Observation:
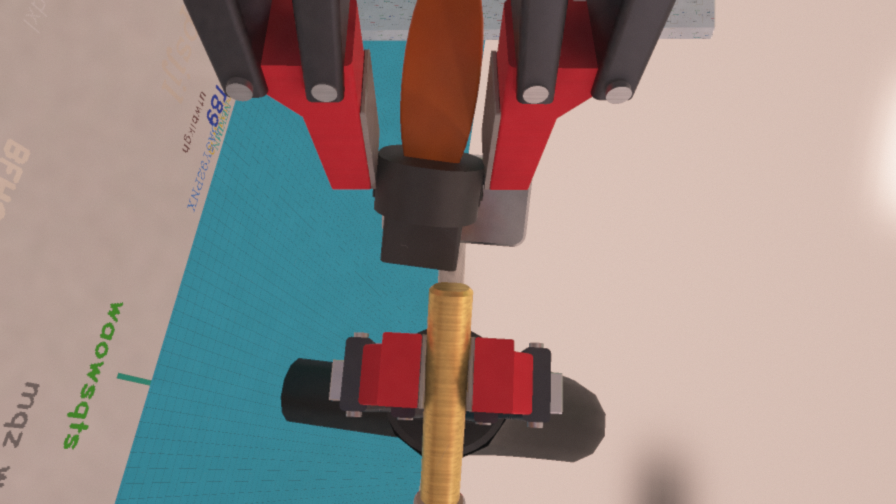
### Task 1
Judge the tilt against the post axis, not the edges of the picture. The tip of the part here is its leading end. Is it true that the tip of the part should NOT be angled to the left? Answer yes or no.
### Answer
yes
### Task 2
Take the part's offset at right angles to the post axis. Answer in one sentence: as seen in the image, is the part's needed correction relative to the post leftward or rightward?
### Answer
Its needed correction is rightward.
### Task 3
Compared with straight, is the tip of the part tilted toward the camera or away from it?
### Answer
The tip is tilted 3.6° away from the camera.
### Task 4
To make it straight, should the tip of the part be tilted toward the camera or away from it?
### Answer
The tip should be tilted 3.6° toward the camera.
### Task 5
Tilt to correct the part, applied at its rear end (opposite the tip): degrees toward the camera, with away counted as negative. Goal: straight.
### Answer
-3.6°
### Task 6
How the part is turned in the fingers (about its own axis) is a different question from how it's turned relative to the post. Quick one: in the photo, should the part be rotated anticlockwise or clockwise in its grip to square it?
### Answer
It should be rotated anticlockwise in its grip.
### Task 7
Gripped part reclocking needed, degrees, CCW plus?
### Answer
+4.3°
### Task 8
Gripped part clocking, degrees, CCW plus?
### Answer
-4.3°
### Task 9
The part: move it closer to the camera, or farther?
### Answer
Closer
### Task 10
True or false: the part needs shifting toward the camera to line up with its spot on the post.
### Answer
True
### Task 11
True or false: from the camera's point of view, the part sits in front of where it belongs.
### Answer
False
